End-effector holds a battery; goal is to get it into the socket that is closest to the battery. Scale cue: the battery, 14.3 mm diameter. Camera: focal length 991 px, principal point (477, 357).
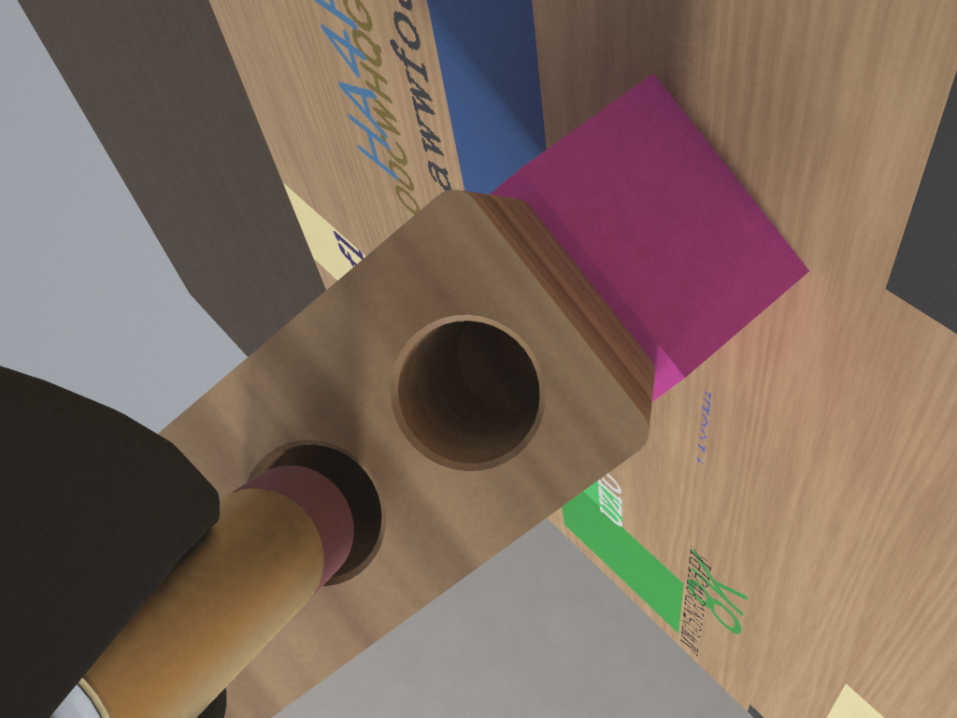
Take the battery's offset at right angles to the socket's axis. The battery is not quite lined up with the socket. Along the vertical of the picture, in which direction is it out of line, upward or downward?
Downward

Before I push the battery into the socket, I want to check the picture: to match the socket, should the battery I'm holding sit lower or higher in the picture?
higher

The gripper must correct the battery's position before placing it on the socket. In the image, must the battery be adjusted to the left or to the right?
To the right

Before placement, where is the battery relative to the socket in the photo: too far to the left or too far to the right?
It's too far to the left.
